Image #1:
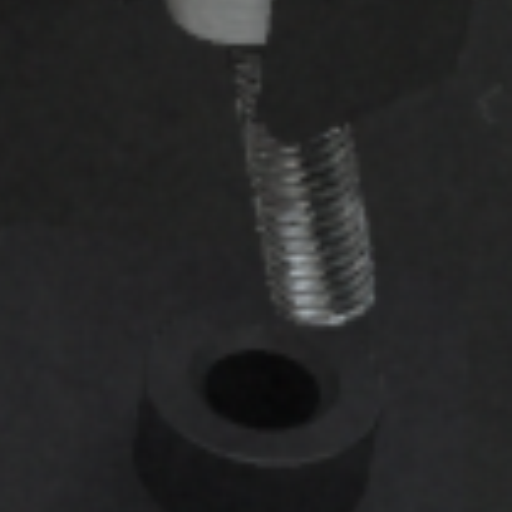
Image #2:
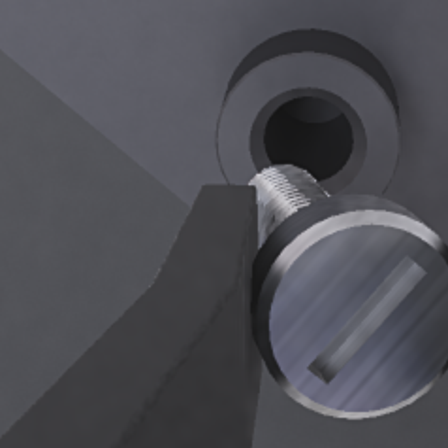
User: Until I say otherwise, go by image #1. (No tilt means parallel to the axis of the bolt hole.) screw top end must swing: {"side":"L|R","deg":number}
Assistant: {"side":"R","deg":15.2}
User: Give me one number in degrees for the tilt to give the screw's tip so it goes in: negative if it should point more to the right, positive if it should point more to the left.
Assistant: +15.2°
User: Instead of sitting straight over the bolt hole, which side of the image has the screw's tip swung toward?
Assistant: Right
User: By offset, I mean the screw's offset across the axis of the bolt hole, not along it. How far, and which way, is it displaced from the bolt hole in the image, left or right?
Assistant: 5.2 mm right
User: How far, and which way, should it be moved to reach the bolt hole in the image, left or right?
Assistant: 5.2 mm left
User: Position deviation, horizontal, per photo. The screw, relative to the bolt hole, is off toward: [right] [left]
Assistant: Right
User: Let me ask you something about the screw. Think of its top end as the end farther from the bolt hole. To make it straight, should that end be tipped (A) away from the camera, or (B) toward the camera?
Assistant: B
